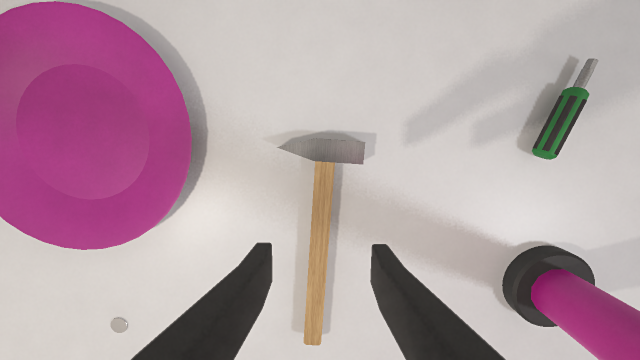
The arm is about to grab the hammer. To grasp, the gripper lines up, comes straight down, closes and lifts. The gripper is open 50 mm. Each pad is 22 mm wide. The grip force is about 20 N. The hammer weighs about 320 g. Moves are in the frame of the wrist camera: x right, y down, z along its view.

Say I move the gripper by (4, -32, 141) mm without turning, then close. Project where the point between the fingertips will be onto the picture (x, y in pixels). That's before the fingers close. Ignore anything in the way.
(324, 190)

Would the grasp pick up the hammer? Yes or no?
No

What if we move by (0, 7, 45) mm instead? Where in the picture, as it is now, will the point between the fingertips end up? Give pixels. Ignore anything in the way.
(321, 253)

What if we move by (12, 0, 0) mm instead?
(345, 263)

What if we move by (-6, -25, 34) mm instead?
(311, 208)
